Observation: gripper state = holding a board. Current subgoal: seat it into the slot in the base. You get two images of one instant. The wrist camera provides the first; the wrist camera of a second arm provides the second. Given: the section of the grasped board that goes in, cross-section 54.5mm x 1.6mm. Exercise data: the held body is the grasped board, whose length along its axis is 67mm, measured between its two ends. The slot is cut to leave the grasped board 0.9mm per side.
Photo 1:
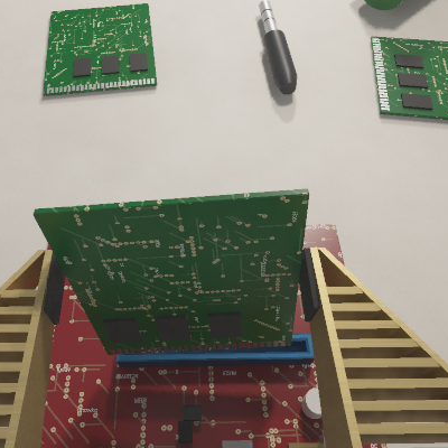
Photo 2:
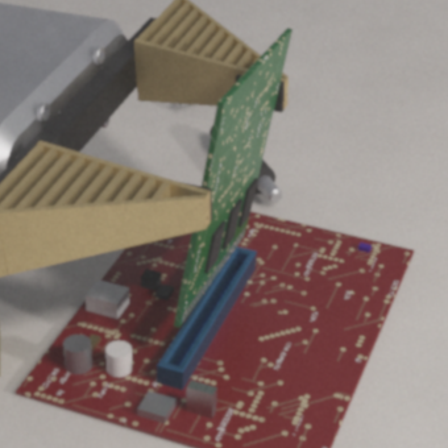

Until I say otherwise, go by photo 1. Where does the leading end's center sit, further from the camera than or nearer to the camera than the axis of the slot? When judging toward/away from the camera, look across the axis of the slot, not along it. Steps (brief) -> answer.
Photo 1: leading end at (198, 348), slot at (215, 347)
Photo 2: leading end at (211, 278), slot at (210, 303)
Let g be the gap along the axis, d the offset away from photo 1's camera, and s the offset to the right in photo 1
s ≈ -5.1 mm
In photo 1 it looks -0.8 mm out along the axis: 0.3 g + 0.95 d + 0.05 s = -0.8
In photo 2 it looks 7.4 mm out along the axis: 0.78 g - 0.25 d - 0.57 s = 7.4
Solving: g = 5.1 mm, d = -2.2 mm
Answer: nearer
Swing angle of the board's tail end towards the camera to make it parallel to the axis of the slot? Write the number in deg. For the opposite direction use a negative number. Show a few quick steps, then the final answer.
If it were straight, the board would be seen about 17° from end-on
It's seen about 24° from end-on
Its tail end leans 24 - 17 = 7° further from the camera, so its leading end points nearer to the camera
Answer: +7
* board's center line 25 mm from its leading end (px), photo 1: (189, 306)
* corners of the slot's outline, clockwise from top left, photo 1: (124, 343), (305, 340), (307, 351), (123, 354)
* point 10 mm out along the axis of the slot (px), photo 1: (216, 336)
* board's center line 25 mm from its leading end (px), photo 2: (227, 204)
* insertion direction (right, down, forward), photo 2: [-0.02, 0.75, 0.66]
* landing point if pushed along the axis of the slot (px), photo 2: (210, 291)
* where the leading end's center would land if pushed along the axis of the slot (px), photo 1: (198, 353)
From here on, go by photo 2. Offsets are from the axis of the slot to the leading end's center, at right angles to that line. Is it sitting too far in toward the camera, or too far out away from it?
Too far out away from it
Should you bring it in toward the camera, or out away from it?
In toward the camera
